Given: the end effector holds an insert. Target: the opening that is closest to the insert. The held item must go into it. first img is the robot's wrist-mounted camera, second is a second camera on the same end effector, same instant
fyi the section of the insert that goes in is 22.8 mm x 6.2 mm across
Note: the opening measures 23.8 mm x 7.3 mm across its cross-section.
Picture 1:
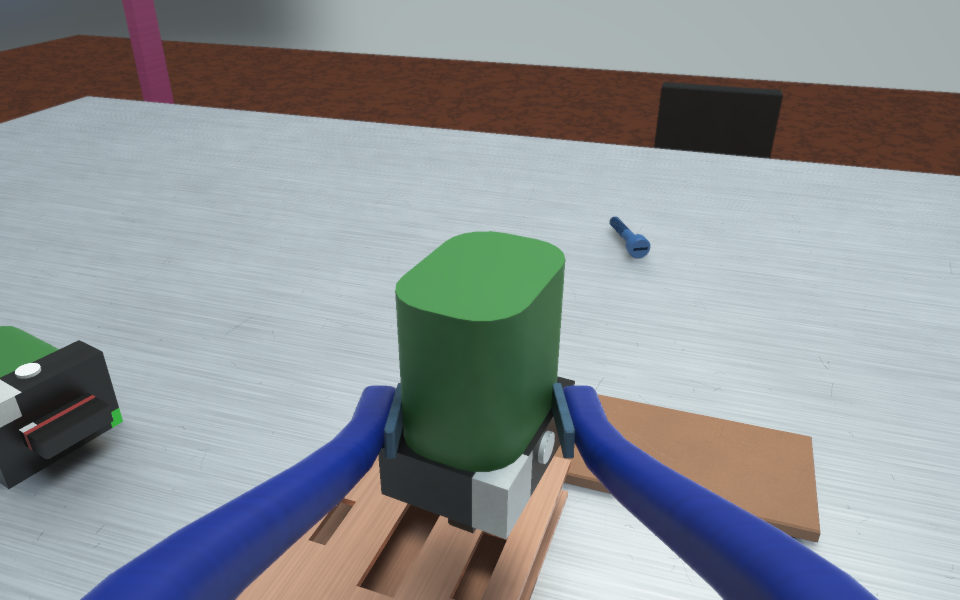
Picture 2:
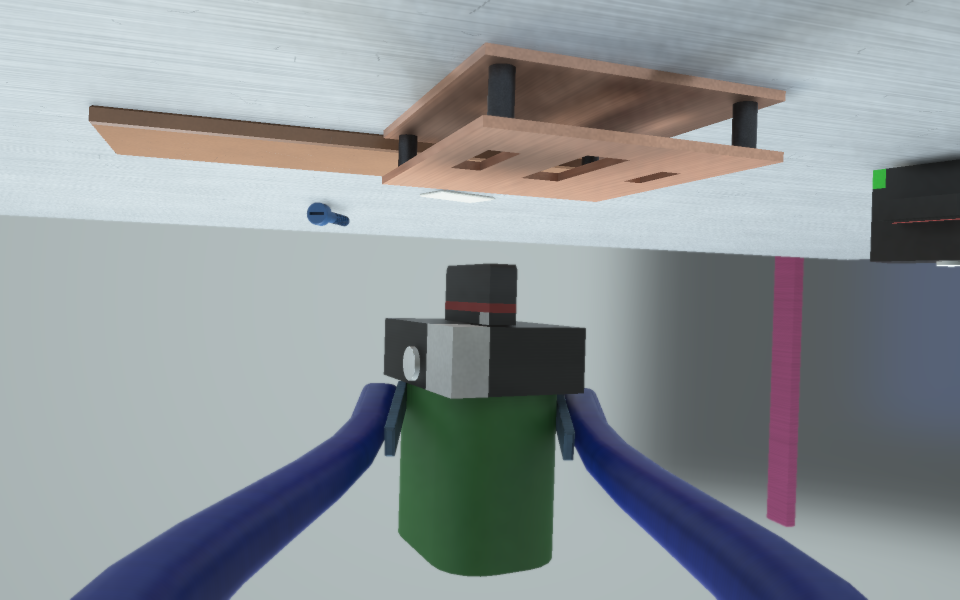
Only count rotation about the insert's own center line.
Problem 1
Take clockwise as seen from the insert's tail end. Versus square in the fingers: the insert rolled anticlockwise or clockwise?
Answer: Clockwise
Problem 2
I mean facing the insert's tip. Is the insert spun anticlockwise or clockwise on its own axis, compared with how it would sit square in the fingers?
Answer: Anticlockwise
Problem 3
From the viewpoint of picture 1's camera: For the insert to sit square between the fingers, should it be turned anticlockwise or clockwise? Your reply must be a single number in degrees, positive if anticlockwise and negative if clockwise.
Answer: 25
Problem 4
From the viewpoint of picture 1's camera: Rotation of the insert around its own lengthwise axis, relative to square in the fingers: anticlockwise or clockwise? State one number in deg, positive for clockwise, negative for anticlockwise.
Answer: 25
